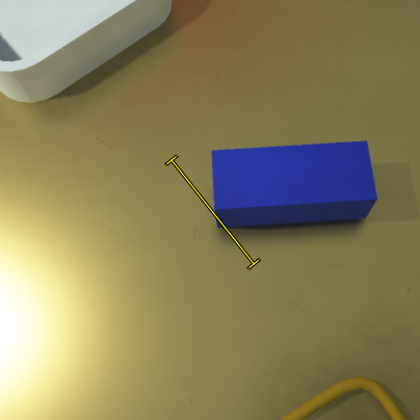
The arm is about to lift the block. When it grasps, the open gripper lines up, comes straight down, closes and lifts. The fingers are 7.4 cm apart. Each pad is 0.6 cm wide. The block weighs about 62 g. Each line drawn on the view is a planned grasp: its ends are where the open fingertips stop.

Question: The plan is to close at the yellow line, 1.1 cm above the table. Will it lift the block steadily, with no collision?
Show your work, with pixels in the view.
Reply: Open fingertips: (171, 160) and (253, 263)
Way in: clear.
The fingers overlap it by 1.4 cm from their tips.
They only catch its edge, so the first finger pushes it aside.
Answer: No.
